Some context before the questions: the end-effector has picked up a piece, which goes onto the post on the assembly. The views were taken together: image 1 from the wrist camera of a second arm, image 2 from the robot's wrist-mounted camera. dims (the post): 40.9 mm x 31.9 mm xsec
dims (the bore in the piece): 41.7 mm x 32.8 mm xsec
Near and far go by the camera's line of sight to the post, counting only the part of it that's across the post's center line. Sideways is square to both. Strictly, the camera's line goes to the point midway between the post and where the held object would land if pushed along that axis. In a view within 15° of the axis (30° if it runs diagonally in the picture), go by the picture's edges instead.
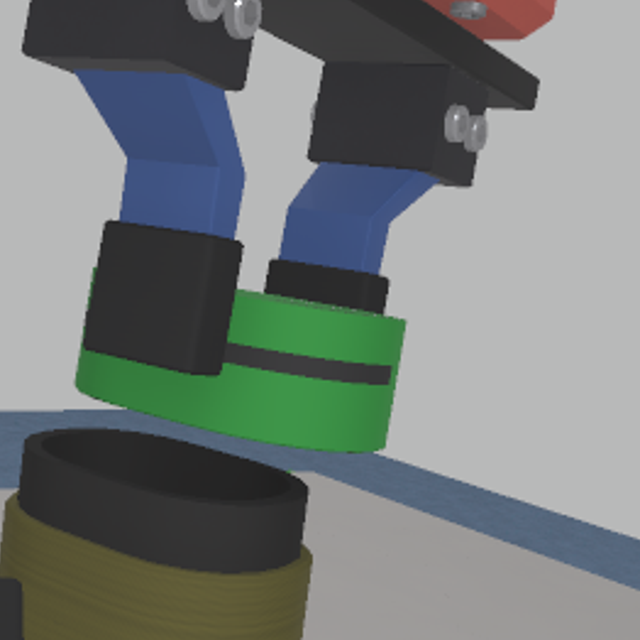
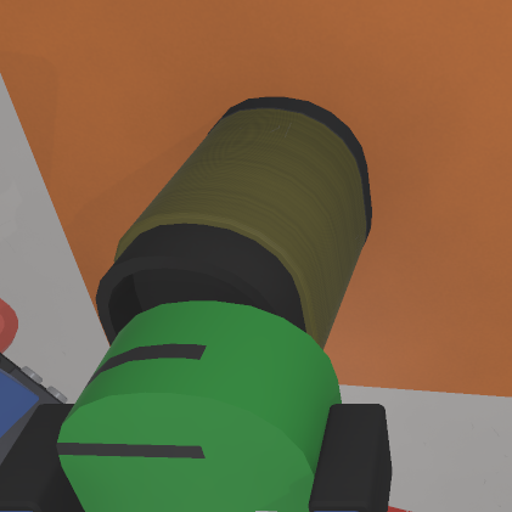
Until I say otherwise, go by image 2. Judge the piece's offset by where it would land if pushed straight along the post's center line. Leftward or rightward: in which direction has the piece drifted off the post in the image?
Rightward
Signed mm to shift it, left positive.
9.3 mm
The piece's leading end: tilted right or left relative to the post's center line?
Left
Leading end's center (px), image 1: [224, 415]
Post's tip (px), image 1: [162, 462]
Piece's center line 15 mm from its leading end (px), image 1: [241, 313]
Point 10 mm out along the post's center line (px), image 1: [171, 393]
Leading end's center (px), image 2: [235, 401]
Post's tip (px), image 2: [198, 350]
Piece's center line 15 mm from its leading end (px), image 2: [204, 480]
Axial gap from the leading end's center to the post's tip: 7.1 mm
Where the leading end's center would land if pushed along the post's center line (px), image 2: [250, 370]
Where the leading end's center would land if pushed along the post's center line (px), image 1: [218, 463]
